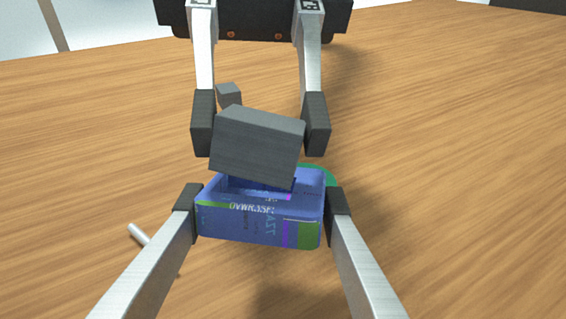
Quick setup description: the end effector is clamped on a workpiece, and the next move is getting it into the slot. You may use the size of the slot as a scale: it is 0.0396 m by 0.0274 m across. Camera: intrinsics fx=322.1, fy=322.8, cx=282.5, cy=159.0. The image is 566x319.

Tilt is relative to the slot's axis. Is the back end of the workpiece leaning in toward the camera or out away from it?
toward
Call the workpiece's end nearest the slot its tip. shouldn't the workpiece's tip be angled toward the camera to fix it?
yes
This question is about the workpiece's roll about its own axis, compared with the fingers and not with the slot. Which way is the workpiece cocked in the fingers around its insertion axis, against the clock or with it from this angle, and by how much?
With the clock, 15.2°
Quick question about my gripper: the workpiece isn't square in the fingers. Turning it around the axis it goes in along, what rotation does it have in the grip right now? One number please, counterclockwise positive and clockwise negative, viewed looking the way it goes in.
-15.2°
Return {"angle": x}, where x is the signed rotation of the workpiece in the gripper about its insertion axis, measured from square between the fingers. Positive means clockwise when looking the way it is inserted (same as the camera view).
{"angle": 15.2}
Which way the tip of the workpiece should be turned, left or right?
It should be turned to the right.
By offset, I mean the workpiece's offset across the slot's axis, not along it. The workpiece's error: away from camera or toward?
Toward the camera.
